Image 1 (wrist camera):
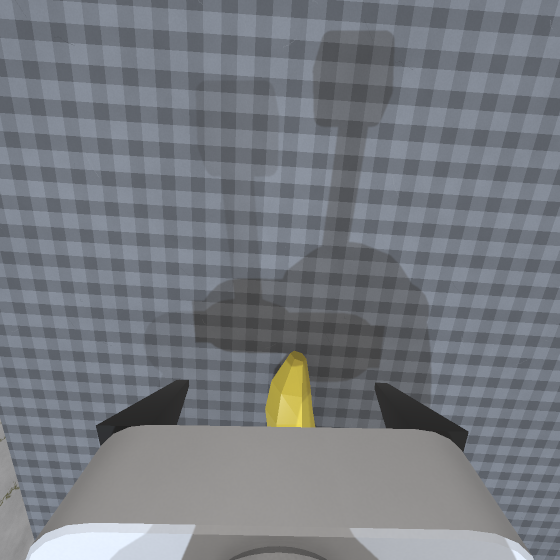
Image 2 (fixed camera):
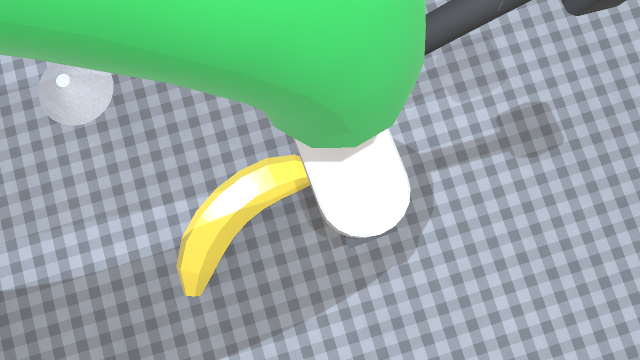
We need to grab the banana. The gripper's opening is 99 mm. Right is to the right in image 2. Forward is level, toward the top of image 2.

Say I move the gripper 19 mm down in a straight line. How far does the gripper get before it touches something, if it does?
All the way
